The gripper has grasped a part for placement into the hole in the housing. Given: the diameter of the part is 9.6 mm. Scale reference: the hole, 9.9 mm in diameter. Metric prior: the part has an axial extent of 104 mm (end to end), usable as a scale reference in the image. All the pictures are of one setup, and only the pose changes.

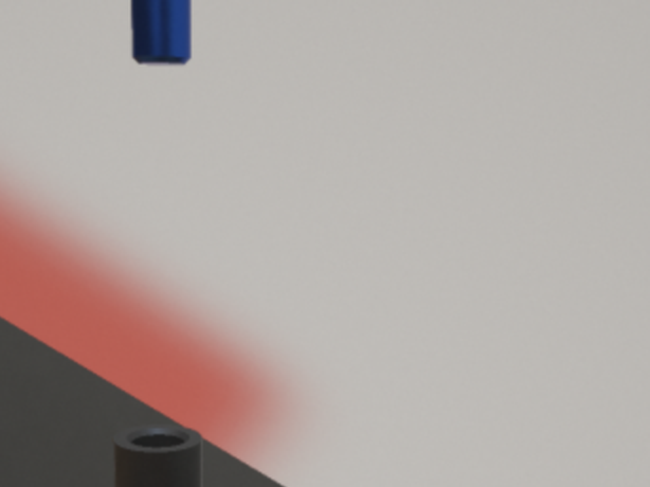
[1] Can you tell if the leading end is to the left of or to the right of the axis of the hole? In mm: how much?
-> Right, 2 mm

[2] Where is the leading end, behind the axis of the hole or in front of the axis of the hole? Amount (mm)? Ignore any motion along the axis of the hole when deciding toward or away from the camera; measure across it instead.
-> 0 mm

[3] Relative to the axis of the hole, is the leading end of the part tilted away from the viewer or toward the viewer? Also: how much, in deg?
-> 0 deg

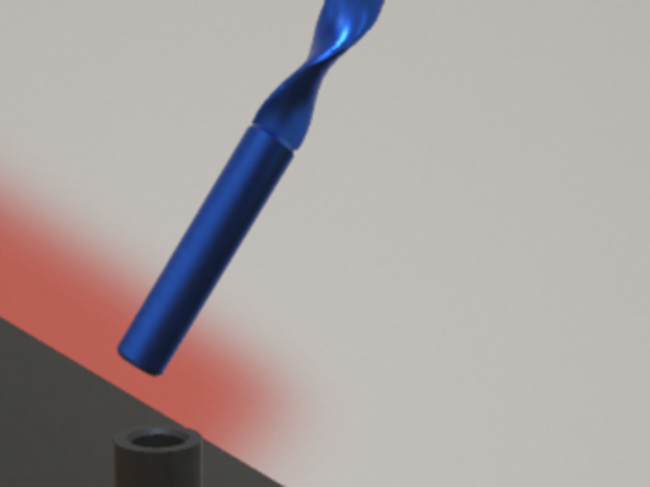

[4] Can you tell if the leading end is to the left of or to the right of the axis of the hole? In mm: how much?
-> Left, 4 mm

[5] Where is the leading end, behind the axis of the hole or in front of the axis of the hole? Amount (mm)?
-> Behind, 2 mm

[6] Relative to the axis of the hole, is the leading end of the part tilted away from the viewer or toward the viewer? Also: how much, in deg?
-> Toward, 7 deg

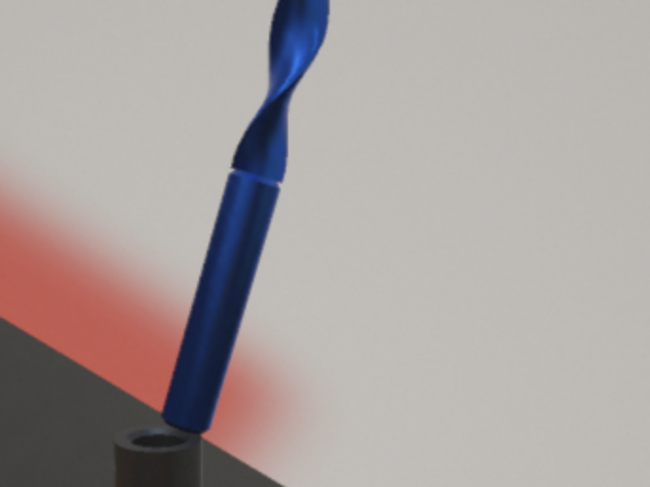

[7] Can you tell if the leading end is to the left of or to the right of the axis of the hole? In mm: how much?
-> Right, 5 mm

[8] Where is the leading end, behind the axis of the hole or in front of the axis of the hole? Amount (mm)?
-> Behind, 3 mm

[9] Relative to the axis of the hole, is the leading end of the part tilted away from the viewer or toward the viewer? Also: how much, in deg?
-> Toward, 4 deg

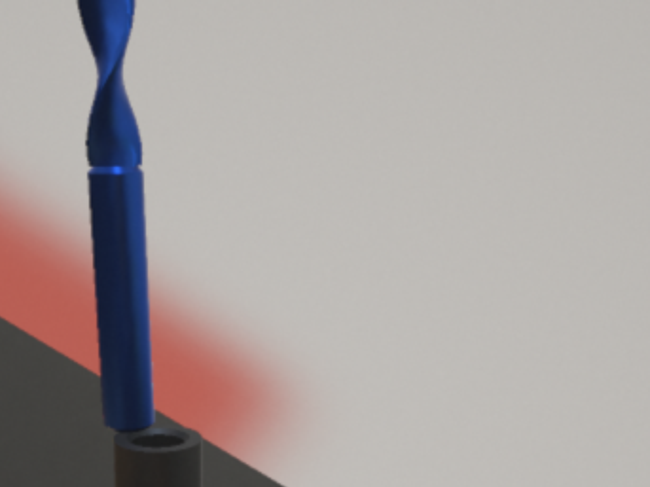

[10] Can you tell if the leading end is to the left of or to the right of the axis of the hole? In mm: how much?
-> Left, 5 mm

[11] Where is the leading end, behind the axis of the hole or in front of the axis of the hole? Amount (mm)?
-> Behind, 5 mm

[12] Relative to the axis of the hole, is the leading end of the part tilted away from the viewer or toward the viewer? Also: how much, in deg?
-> 0 deg

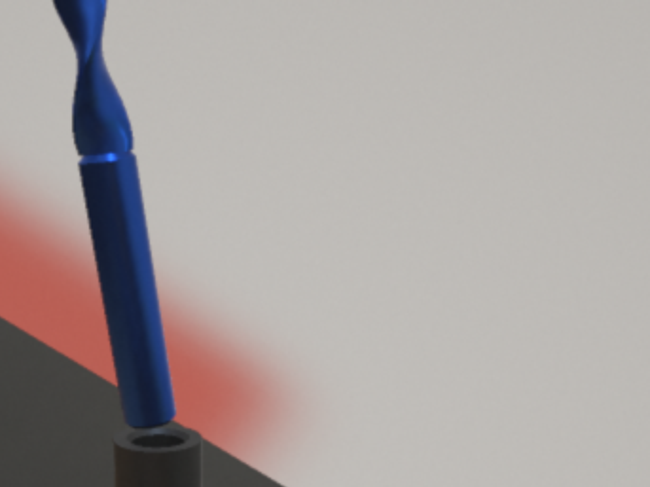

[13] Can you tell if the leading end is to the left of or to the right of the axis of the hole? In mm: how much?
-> Left, 1 mm

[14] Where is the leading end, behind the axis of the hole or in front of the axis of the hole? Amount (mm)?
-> In front, 2 mm

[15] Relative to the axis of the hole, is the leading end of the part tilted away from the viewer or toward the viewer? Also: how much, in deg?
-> Away, 2 deg

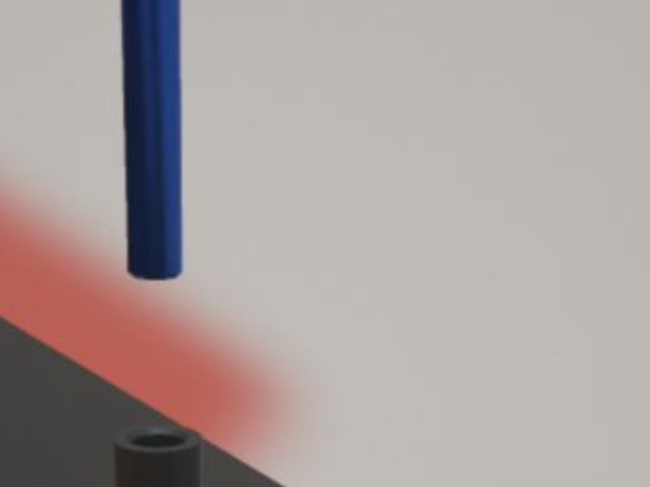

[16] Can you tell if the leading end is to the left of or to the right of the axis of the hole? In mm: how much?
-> 0 mm

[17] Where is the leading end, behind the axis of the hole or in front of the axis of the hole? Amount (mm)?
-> 0 mm

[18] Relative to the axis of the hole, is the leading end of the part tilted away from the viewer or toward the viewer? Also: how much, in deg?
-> 0 deg
